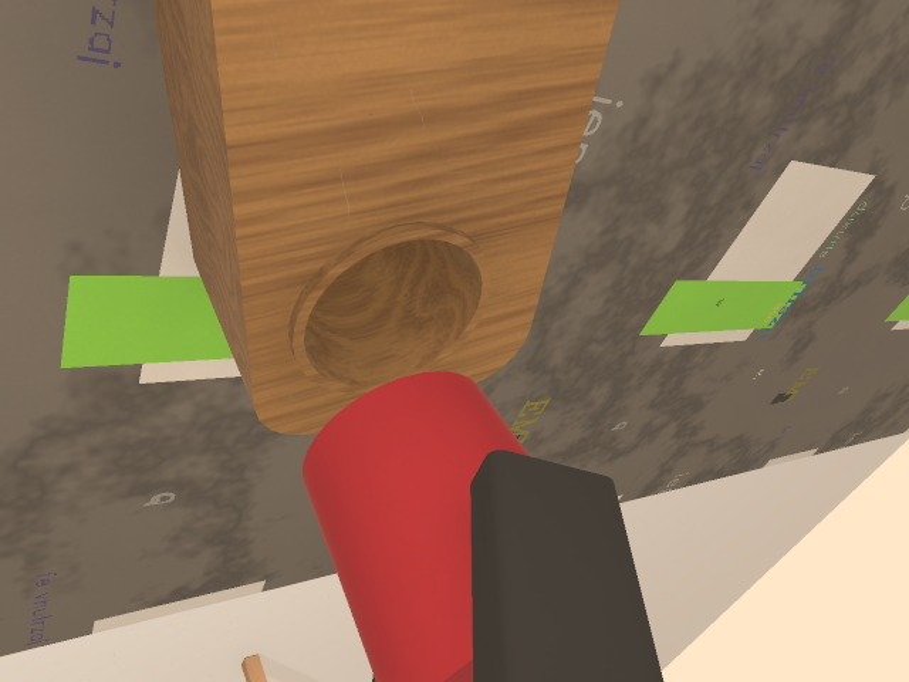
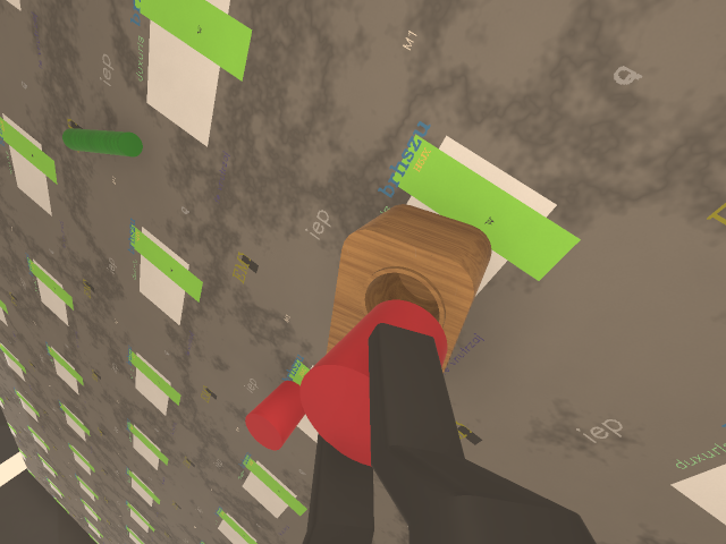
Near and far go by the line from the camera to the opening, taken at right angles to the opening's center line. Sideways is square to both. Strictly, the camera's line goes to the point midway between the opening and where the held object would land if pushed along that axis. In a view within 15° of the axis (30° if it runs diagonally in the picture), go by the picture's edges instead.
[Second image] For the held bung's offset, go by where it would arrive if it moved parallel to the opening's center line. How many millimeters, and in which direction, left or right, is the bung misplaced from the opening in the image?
7.0 mm, right
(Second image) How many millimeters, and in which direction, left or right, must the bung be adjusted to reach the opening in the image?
7.0 mm, left
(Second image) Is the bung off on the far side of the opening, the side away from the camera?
No
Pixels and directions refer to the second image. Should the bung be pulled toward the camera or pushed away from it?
pushed
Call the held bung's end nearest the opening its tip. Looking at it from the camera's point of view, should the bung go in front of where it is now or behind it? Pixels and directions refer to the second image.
behind
